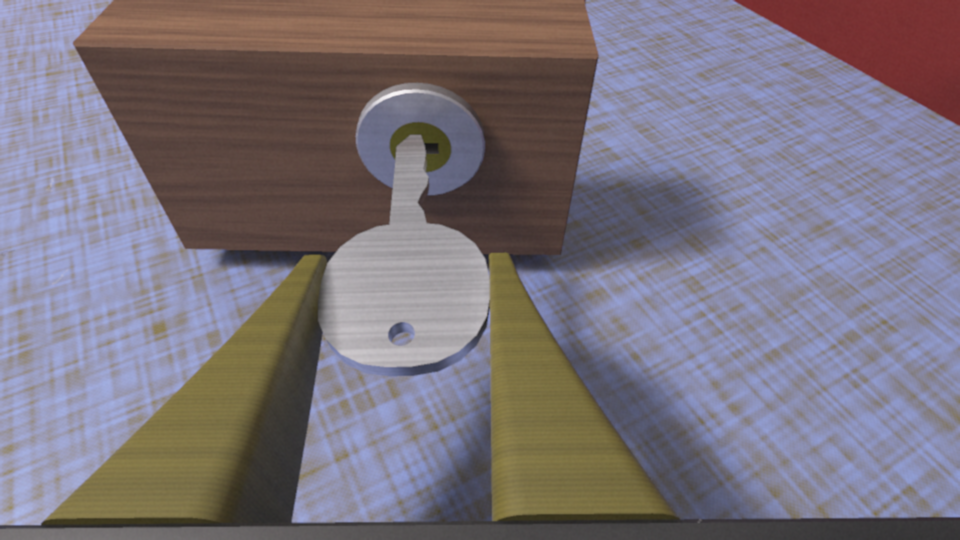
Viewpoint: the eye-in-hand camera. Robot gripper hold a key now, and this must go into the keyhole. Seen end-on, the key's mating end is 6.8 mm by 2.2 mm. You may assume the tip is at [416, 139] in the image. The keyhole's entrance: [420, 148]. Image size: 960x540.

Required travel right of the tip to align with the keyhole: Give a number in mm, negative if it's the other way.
1
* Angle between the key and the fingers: 6 deg
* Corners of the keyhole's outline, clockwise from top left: [401, 142], [438, 142], [438, 154], [403, 153]
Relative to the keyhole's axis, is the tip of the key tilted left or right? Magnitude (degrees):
2 deg left
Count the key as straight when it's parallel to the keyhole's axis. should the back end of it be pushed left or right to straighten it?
left
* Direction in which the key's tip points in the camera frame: [-0.02, -0.82, 0.57]
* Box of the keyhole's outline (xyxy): [401, 142, 438, 154]
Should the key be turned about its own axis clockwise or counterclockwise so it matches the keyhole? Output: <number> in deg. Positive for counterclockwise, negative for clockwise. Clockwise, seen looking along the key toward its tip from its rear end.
-2
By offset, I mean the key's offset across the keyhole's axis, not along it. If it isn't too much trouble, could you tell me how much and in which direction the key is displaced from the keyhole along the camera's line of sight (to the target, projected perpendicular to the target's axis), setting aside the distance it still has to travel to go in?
5 mm toward the camera
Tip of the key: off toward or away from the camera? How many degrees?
Toward, 6°
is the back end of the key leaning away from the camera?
yes
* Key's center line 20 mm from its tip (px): [410, 218]
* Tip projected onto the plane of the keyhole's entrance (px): [417, 125]
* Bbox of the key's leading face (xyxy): [410, 134, 422, 143]
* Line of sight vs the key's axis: 42 deg
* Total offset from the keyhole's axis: 6 mm
